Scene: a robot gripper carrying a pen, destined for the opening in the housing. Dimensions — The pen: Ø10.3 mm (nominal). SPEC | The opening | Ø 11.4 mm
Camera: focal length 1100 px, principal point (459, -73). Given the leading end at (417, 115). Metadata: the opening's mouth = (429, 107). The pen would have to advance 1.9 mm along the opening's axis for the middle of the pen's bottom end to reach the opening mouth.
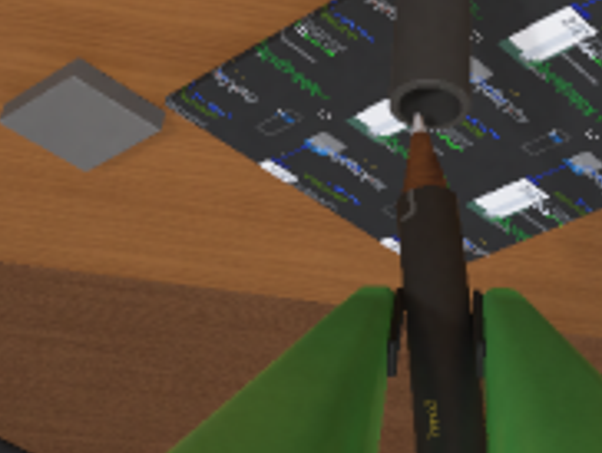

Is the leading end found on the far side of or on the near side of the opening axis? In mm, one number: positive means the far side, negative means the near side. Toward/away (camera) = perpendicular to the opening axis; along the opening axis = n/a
-0.1

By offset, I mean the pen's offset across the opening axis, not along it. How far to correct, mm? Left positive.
-2.1 mm

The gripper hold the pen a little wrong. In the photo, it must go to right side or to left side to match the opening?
Right side

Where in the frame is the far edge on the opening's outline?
(428, 126)

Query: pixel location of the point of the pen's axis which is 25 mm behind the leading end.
(430, 239)

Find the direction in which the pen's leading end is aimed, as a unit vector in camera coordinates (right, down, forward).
[-0.11, -0.68, 0.72]

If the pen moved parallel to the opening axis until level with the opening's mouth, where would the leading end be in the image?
(418, 106)
